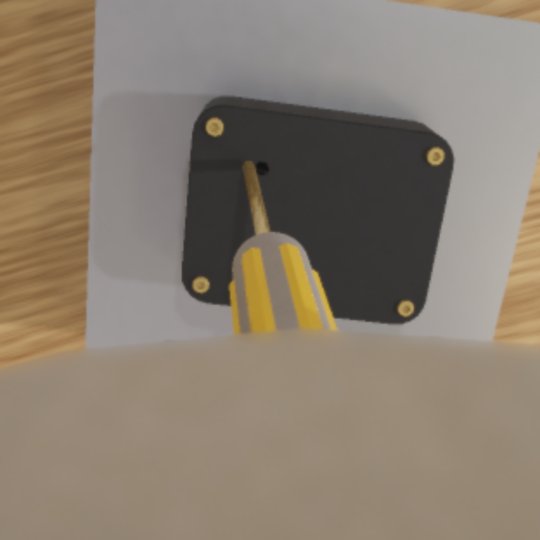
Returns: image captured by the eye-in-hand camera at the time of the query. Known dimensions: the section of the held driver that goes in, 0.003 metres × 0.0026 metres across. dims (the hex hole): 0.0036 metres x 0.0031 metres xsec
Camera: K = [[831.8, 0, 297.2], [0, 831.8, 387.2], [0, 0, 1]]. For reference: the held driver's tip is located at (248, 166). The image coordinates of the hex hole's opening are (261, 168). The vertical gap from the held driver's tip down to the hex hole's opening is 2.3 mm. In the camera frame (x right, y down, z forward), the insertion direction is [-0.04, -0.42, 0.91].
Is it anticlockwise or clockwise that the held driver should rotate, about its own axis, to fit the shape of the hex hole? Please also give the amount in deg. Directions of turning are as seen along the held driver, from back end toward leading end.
Hard to tell from this view: probably between 17.0 degrees clockwise and 17.0 degrees anticlockwise. A closer look or another angle would help.
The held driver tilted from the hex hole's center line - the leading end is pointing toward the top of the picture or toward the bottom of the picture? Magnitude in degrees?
4.7 degrees up
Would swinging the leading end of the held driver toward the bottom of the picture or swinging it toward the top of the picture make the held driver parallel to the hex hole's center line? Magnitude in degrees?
4.7 degrees down
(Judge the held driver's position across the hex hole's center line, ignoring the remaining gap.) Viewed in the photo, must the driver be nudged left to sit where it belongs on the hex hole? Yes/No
No
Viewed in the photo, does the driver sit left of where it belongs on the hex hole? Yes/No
Yes
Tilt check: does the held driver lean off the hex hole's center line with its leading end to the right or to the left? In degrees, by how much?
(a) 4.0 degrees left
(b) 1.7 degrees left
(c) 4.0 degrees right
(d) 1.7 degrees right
a
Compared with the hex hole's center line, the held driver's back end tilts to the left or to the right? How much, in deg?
4.0 degrees right
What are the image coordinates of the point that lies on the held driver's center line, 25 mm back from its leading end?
(254, 194)
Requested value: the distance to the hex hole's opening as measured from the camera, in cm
21.9 cm
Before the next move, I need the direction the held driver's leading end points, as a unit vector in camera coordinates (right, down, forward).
[-0.11, -0.49, 0.87]
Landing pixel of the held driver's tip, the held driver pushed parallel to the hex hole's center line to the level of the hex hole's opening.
(248, 164)
